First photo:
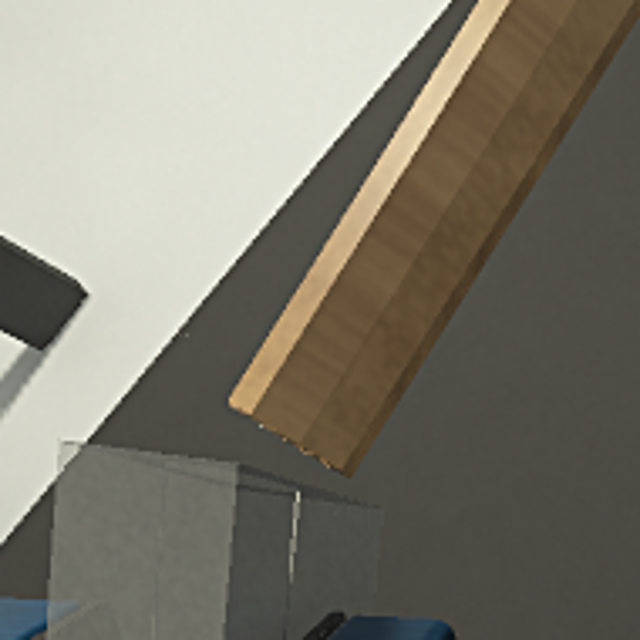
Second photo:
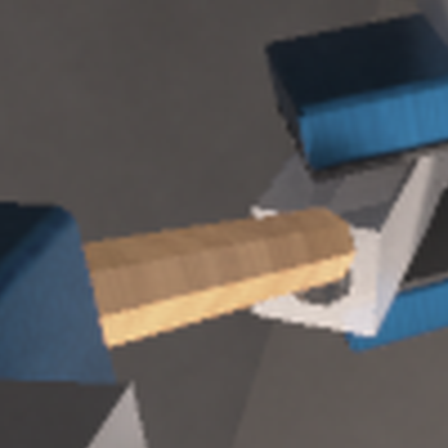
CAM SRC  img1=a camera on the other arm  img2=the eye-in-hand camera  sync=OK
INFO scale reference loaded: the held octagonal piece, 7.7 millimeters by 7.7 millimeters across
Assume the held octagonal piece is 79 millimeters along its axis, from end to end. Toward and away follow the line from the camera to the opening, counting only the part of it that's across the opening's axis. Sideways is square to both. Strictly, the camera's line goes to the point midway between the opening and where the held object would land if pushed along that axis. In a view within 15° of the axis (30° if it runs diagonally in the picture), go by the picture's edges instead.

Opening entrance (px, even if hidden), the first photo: (234, 477)
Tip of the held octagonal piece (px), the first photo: (290, 443)
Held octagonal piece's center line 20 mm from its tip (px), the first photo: (442, 200)
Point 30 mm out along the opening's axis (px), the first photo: (272, 35)
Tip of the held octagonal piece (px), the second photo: (320, 245)
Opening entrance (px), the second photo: (315, 274)
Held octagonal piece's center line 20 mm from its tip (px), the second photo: (224, 267)
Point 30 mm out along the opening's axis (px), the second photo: (213, 440)
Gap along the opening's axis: 2.7 mm
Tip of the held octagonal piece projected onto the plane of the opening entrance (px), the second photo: (327, 233)
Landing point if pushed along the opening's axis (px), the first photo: (287, 482)
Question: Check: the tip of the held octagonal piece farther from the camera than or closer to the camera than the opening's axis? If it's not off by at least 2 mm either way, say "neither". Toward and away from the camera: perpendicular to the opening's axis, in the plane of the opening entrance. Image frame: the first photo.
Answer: Closer
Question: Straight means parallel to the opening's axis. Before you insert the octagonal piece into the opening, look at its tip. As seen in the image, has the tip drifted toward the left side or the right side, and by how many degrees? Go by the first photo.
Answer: The left side, 22 degrees
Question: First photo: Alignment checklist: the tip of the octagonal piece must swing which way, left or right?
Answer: right
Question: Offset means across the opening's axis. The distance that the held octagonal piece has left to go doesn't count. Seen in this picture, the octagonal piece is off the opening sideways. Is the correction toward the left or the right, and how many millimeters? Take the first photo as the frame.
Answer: Toward the left, 3.1 mm
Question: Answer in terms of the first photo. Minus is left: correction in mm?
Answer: -3.1 mm
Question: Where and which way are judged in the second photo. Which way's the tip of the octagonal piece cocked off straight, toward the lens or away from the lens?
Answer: Away
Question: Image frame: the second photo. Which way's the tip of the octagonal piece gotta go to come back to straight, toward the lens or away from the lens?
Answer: Toward
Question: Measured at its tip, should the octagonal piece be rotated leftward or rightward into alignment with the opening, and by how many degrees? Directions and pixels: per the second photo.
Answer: Leftward, 18°
